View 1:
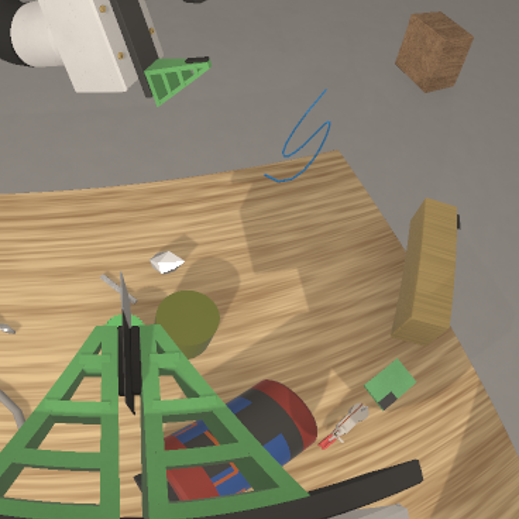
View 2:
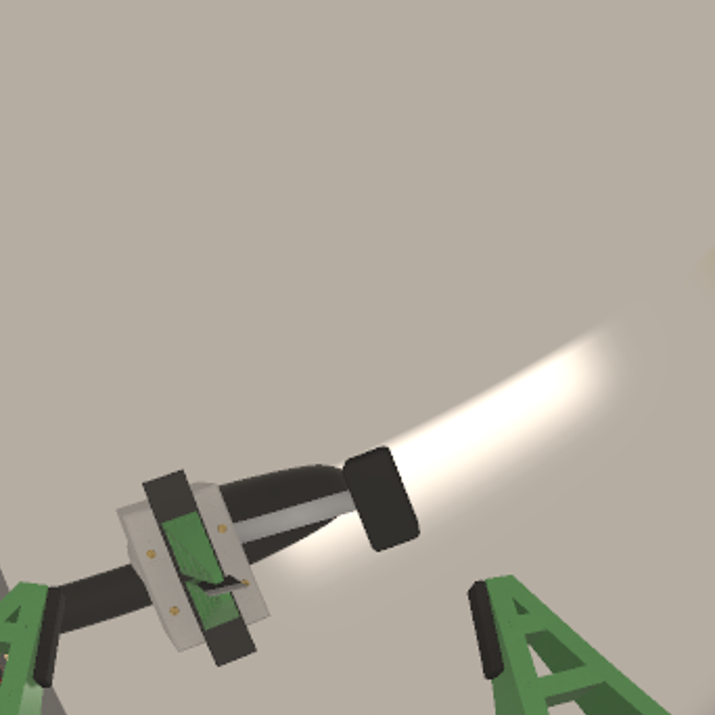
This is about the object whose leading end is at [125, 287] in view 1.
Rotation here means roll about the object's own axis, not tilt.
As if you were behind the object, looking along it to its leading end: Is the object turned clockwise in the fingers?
No

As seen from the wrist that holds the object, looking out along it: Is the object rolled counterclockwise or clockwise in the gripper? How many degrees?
Counterclockwise, 9°
